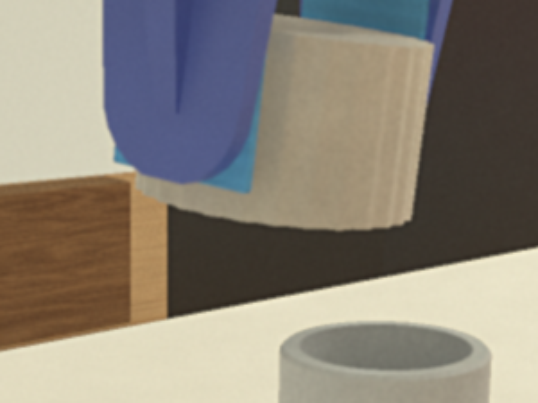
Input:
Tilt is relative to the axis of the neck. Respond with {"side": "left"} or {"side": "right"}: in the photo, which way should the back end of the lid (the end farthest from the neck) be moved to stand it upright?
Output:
{"side": "left"}
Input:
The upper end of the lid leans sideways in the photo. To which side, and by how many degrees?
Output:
Right, 5°
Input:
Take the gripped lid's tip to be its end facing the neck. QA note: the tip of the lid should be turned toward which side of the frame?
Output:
Right
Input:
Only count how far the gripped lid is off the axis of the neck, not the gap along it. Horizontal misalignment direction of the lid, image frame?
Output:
left
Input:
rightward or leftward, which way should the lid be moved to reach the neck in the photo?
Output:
rightward
